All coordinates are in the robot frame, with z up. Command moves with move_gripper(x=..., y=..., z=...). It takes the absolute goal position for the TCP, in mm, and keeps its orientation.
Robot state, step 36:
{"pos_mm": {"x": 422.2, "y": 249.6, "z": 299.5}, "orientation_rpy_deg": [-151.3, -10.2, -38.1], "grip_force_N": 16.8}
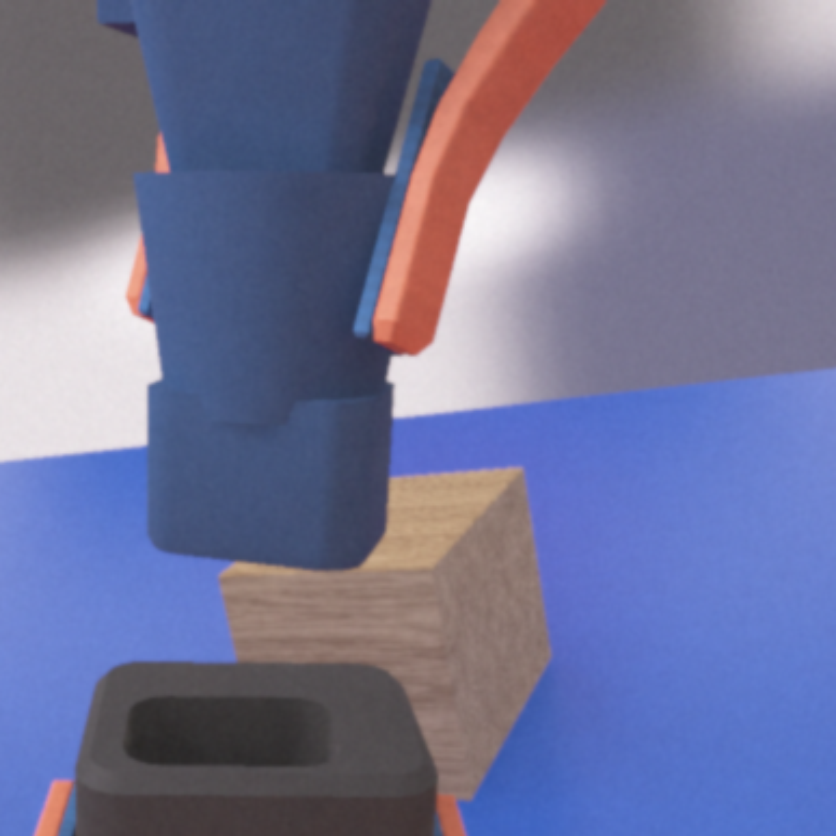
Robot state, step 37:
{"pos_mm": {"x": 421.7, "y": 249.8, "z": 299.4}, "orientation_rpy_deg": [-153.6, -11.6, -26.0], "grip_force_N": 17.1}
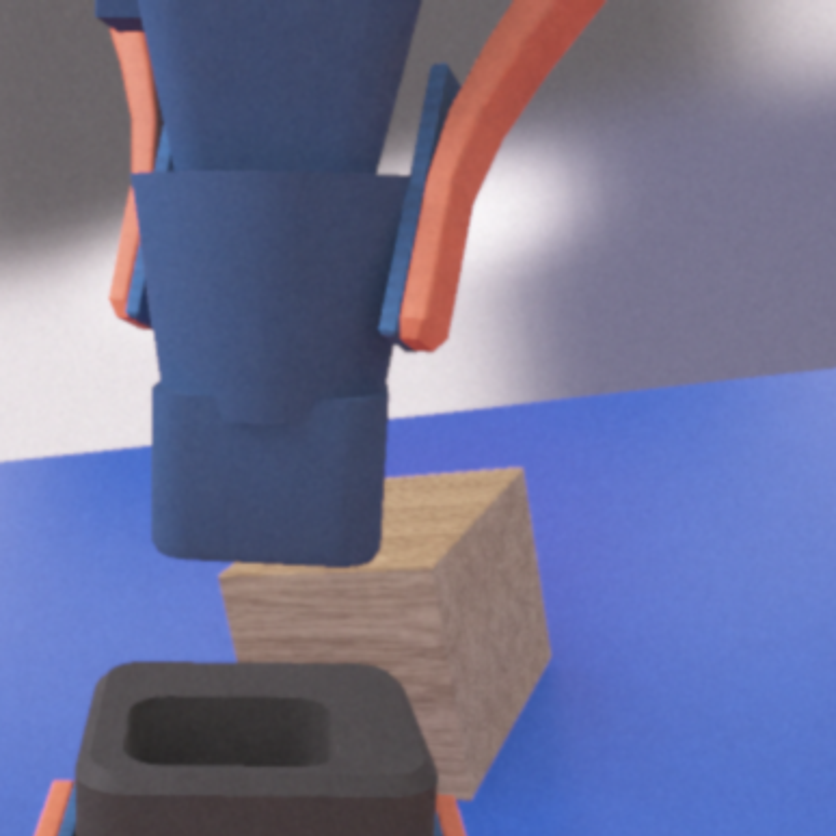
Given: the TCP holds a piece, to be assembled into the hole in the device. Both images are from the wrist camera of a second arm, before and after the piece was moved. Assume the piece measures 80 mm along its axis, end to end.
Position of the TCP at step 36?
{"x": 422.2, "y": 249.6, "z": 299.5}

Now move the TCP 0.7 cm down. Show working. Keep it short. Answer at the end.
Now at {"x": 421.7, "y": 249.8, "z": 299.4}
Move by {"x": 0.0, "y": 0.0, "z": -7.0}
x: 421.7 + 0.0 = 421.7
y: 249.8 + 0.0 = 249.8
z: 299.4 - 7.0 = 292.4
Final answer: move_gripper(x=421.7, y=249.8, z=292.4)
